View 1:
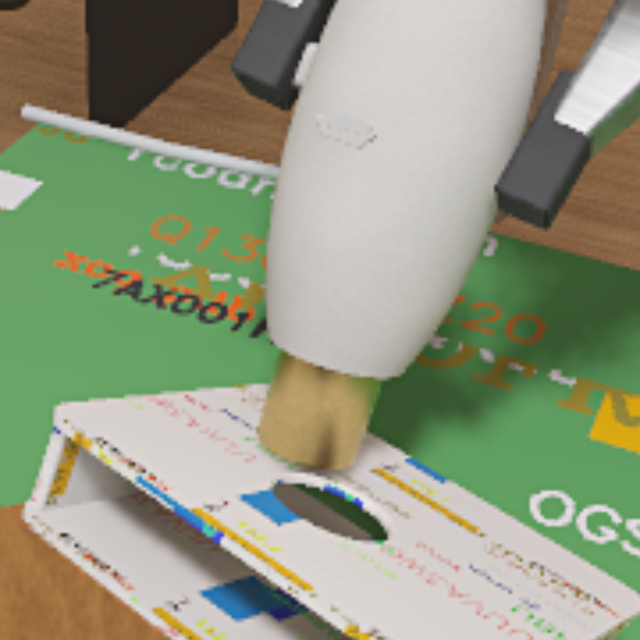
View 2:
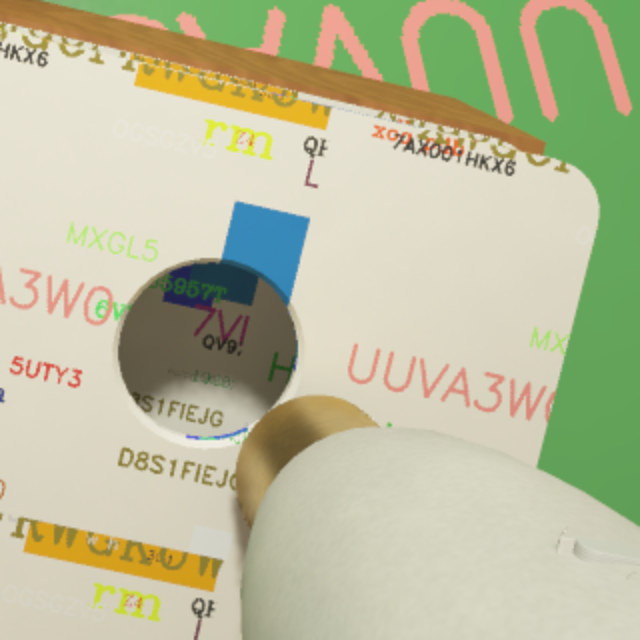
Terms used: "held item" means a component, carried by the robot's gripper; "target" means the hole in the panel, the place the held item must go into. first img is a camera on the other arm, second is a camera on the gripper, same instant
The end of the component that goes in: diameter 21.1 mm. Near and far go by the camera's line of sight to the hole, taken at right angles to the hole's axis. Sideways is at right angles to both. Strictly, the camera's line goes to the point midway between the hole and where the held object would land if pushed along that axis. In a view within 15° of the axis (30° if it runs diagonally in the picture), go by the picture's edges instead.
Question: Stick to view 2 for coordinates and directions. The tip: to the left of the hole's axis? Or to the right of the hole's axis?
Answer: right
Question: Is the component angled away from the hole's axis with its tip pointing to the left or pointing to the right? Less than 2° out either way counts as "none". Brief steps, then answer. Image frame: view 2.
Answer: Tip at (311, 472)
30 mm back along its center line: (399, 591)
If it were straight, that would be at (375, 602)
The difference has a component of 27.1 px to the right
At about 9.72 px/mm, that's 27.1 / 9.72 = 2.8 mm
Its back end leans asin(2.8 / 30) = 5° that way, so its tip points to the left
=> left
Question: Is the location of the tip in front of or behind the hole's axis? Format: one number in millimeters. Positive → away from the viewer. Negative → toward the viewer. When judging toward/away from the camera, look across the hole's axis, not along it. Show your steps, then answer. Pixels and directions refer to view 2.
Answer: View 2: tip at (311, 472), hole at (209, 353)
View 1: tip at (305, 447), hole at (333, 506)
Let g be the gap along the axis, d the offset away from view 2's camera, and s the offset to the right in view 2
s ≈ 6.1 mm
In view 2 it looks 18.4 mm out along the axis: 0.34 g + 0.94 d - 0.06 s = 18.4
In view 1 it looks 8.6 mm out along the axis: 0.93 g + 0.35 d - 0.08 s = 8.6
Solving: g = 2.6 mm, d = 19.0 mm
=> 19.0
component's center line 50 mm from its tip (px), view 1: (382, 203)
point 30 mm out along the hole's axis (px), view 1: (397, 363)
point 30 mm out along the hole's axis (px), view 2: (244, 450)
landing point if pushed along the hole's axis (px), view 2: (307, 463)
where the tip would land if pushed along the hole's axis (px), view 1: (300, 458)
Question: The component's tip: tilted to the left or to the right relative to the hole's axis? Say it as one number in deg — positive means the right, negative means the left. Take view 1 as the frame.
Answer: 5
